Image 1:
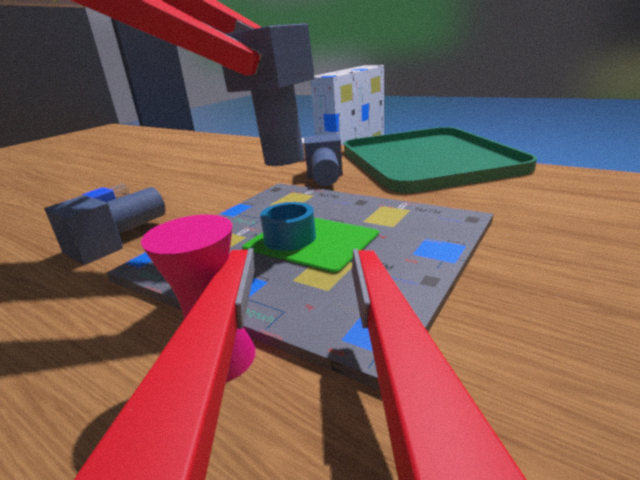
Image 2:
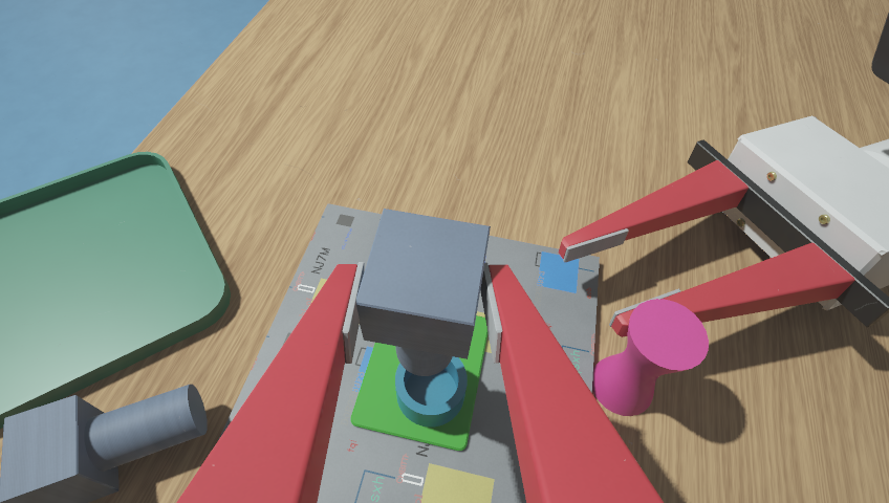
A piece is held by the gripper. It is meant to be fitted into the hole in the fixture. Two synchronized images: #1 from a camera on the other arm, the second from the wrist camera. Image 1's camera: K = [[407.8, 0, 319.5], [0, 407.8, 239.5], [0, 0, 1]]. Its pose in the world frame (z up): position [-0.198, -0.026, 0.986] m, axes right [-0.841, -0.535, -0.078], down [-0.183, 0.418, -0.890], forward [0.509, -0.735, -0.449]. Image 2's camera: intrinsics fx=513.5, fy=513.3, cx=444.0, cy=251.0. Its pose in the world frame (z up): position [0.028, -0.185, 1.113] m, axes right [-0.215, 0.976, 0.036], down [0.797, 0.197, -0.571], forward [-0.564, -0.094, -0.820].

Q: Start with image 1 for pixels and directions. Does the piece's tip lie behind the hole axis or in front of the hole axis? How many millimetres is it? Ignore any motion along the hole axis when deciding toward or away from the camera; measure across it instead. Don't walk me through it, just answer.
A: behind, 2.2 mm
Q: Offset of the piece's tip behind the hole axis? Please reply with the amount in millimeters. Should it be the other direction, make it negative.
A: 2.2
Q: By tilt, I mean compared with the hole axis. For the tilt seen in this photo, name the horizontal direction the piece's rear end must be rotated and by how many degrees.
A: Right, 3°
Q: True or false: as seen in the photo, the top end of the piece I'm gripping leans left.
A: True
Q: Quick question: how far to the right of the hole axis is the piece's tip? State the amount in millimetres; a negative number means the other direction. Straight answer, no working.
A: 2.3
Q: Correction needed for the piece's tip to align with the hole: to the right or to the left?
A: left
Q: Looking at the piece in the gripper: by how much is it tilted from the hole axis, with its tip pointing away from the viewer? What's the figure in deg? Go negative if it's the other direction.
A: -1
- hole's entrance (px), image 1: (286, 211)
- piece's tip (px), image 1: (284, 160)
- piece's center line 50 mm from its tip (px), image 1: (268, 65)
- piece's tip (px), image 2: (425, 348)
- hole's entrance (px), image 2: (431, 378)
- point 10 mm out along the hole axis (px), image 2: (431, 370)
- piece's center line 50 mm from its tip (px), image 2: (425, 289)
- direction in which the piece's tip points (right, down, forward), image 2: [-0.04, 0.53, 0.85]
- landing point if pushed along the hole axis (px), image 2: (424, 376)
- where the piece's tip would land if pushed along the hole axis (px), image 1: (290, 209)
